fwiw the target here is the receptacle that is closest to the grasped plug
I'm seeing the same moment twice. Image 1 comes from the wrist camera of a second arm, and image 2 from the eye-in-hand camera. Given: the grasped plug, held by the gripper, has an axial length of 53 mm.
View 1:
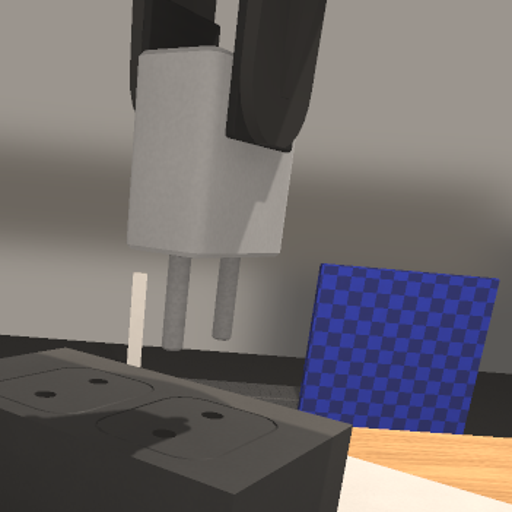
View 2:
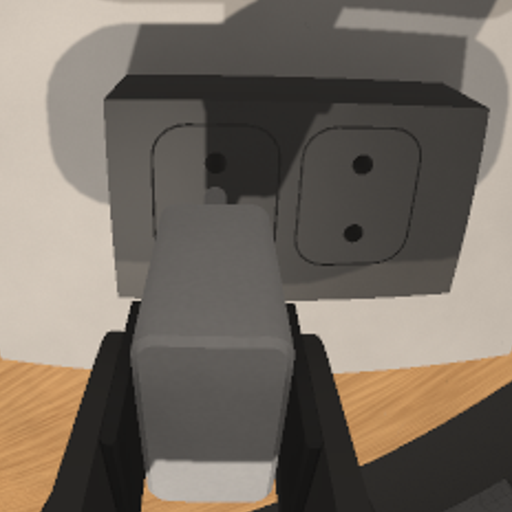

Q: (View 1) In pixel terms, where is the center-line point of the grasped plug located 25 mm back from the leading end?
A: [210, 221]

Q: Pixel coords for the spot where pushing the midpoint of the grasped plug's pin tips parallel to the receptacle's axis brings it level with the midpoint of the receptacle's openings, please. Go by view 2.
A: [215, 199]

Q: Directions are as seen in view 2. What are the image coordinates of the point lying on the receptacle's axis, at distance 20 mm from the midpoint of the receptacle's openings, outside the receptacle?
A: [214, 240]

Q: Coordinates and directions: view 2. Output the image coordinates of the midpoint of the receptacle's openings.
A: [215, 199]

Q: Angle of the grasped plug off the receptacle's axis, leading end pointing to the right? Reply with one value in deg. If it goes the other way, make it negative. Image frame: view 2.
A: 0

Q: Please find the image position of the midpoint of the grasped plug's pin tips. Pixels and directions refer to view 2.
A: [214, 236]

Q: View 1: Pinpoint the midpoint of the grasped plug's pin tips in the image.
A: [197, 343]

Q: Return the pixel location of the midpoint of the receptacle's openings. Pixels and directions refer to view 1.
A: [189, 424]

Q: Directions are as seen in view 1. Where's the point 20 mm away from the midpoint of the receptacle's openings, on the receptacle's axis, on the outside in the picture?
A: [198, 334]

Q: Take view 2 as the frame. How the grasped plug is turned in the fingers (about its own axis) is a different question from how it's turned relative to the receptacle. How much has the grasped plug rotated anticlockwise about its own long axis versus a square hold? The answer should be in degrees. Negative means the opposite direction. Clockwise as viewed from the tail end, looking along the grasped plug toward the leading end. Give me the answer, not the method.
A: 0

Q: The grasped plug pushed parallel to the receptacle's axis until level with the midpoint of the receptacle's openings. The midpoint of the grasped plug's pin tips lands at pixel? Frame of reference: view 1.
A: [189, 424]

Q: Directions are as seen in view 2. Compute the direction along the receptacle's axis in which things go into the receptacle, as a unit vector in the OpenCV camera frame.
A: [0.01, -0.32, 0.95]

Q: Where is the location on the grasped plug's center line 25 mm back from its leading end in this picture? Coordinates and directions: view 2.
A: [213, 309]
